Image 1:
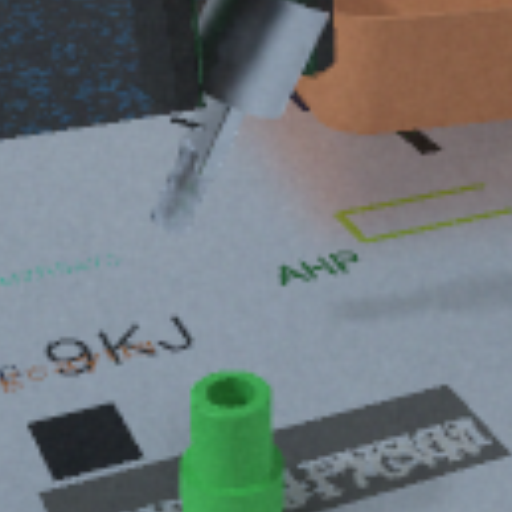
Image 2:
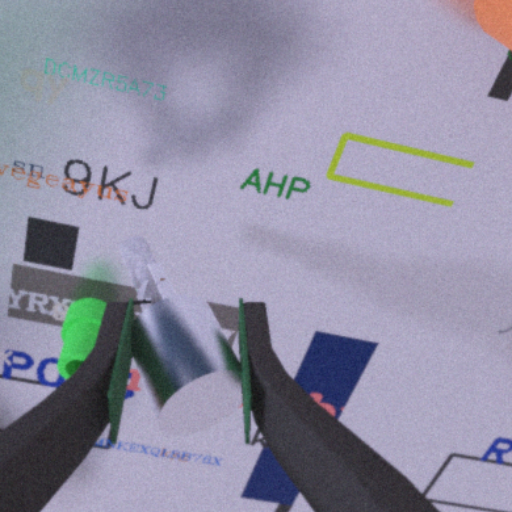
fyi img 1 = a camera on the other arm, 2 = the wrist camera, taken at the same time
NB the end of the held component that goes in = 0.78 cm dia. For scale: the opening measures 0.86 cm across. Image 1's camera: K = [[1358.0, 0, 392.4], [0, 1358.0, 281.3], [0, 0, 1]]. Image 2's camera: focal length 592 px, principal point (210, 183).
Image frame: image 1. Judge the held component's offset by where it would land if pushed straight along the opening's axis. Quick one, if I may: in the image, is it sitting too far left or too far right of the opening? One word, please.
left
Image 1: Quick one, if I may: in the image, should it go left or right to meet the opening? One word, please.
right
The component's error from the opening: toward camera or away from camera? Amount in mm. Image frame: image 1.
Away from camera, 54.2 mm.
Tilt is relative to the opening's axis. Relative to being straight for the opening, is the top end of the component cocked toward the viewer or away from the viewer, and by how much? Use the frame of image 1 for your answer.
Away from the viewer, 6.2°
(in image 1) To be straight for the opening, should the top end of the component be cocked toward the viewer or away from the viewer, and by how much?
Toward the viewer, 6.2°
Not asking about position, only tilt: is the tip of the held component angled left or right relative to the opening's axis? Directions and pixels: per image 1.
Left
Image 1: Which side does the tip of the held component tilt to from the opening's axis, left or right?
Left
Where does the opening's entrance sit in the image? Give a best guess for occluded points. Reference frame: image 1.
(231, 392)
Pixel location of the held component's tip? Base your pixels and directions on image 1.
(169, 223)
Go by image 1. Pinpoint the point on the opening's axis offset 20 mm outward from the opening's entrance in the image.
(230, 289)
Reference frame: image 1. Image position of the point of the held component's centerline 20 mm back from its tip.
(209, 135)
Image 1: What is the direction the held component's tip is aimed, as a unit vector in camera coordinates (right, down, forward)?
[-0.44, 0.84, 0.33]
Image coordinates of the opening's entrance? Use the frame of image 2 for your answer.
(78, 369)
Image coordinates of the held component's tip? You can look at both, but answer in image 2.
(132, 246)
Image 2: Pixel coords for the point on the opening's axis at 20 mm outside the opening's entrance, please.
(64, 421)
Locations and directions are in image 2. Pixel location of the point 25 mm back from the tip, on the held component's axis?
(163, 311)
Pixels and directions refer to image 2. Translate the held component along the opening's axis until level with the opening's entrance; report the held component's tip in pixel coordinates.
(133, 241)
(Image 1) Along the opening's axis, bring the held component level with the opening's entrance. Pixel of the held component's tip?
(169, 234)
